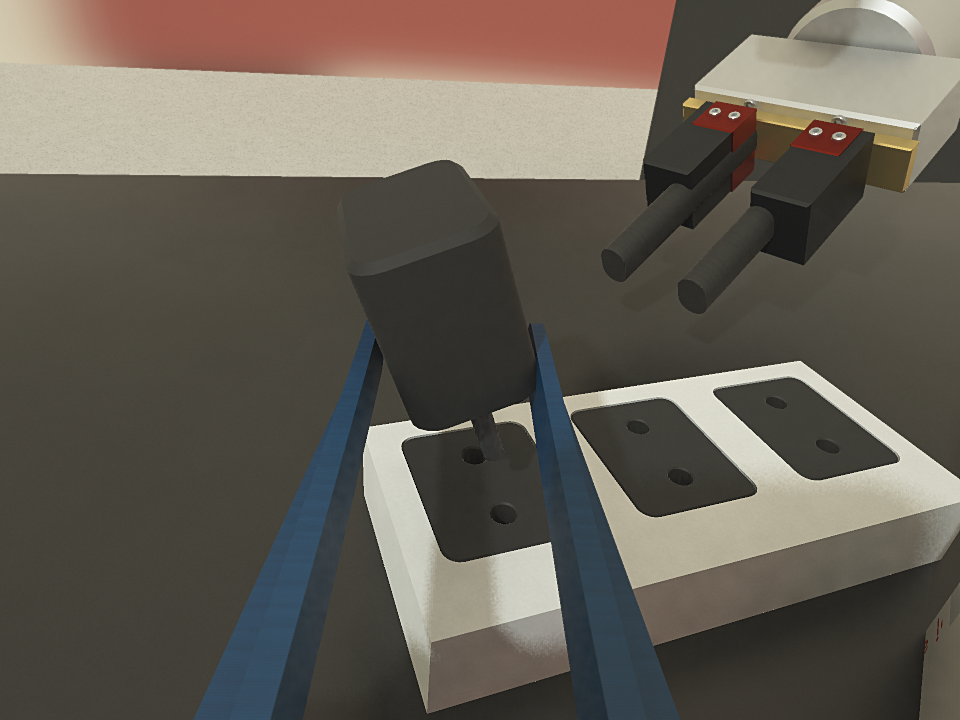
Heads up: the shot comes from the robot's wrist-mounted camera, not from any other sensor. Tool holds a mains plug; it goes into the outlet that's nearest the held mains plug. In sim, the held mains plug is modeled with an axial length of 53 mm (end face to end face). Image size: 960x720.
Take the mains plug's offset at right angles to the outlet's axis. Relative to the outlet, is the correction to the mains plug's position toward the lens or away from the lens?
Toward the lens
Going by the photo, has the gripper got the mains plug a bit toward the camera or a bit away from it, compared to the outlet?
A bit away from the camera, 4.5 mm.
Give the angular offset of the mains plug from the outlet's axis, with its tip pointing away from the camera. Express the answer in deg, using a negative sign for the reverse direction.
5
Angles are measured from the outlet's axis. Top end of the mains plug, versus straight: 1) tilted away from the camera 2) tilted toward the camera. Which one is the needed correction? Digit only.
1
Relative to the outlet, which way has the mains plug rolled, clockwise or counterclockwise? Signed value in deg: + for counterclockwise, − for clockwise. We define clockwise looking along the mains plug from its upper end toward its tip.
-6
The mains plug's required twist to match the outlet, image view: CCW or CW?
CCW
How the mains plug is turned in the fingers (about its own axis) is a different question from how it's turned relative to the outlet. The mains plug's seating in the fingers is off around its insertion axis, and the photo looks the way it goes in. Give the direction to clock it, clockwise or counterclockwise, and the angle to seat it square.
clockwise, 13°
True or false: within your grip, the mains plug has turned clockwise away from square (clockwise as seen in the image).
False
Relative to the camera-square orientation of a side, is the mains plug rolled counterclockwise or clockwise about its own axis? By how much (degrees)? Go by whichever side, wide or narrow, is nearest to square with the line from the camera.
Counterclockwise, 1°
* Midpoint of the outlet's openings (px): [488, 482]
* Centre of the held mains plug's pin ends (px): [483, 427]
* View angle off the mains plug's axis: 50°
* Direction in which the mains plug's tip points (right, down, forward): [0.25, 0.78, 0.57]
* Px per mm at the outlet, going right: 4.5
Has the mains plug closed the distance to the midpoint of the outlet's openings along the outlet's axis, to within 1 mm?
No
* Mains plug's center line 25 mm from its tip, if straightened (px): [493, 327]
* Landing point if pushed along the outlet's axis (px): [479, 467]
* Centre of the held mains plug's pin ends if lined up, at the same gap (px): [492, 441]
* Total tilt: 19°
